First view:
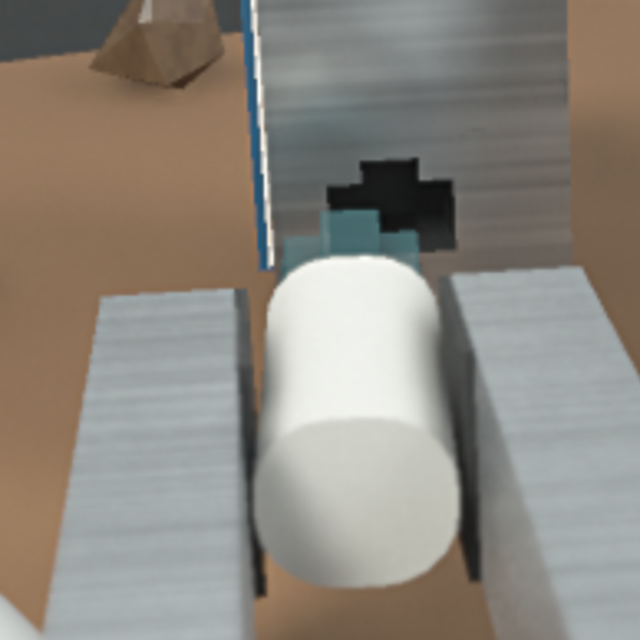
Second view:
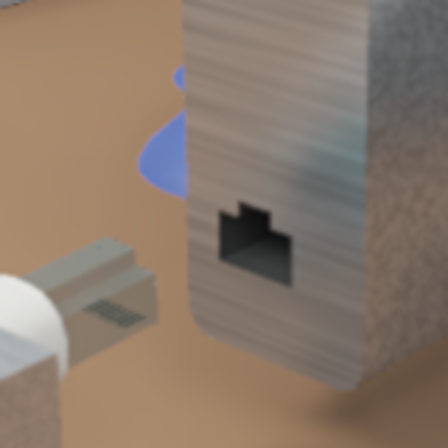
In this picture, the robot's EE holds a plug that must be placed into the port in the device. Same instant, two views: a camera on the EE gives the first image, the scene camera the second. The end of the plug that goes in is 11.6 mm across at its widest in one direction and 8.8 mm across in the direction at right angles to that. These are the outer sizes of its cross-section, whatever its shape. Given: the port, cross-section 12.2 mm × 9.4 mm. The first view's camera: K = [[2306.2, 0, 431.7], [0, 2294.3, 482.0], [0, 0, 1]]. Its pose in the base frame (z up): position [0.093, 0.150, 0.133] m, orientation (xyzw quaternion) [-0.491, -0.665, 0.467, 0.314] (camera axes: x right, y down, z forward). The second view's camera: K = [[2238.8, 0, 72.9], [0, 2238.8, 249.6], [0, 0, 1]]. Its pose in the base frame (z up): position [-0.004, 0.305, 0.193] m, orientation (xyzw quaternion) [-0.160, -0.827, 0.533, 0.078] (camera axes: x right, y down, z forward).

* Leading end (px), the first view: [352, 268]
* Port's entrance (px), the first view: [391, 218]
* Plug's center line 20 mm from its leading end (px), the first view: [353, 351]
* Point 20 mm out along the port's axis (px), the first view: [407, 276]
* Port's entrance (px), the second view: [254, 248]
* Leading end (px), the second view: [125, 282]
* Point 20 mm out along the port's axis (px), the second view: [141, 302]
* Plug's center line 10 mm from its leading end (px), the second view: [62, 313]
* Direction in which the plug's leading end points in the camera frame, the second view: [0.75, -0.36, 0.56]
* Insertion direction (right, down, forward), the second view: [0.72, -0.32, 0.62]
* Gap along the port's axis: 17.9 mm
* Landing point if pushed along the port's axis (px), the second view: [226, 235]
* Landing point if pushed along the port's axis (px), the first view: [342, 217]
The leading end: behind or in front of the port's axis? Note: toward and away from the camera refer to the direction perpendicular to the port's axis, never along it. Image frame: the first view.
In front
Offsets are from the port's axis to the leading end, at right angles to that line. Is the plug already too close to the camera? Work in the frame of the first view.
Yes
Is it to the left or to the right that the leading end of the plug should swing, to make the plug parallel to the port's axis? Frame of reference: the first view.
Left
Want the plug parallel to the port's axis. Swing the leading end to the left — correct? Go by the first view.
Yes
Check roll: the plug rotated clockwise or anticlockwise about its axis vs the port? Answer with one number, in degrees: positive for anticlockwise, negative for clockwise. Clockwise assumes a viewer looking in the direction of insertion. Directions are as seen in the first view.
0
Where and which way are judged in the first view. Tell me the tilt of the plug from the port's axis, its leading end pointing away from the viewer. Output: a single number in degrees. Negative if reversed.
-3
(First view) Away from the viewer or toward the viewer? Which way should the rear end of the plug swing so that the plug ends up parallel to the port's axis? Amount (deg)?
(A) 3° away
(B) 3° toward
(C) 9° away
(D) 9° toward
B
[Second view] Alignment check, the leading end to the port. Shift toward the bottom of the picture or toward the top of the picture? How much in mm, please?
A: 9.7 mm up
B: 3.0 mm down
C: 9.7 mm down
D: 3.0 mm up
B
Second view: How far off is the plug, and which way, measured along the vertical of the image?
3.0 mm toward the top
